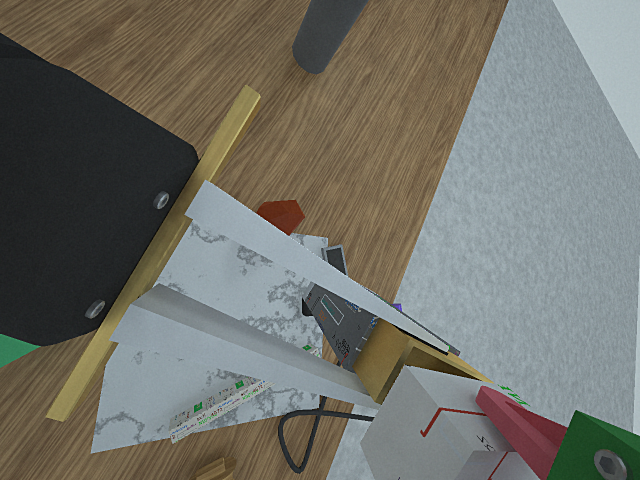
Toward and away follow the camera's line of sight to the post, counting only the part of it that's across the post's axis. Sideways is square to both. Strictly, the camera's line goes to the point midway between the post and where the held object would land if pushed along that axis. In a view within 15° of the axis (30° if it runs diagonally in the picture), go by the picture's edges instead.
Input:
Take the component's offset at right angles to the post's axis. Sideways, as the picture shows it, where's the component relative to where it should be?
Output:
Too far left
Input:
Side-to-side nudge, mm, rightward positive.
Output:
5.3 mm
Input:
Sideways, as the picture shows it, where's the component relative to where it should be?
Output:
Too far left
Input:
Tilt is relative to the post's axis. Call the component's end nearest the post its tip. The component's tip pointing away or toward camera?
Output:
toward
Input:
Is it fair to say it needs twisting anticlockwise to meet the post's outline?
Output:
No
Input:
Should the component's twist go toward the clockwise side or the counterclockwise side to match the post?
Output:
clockwise
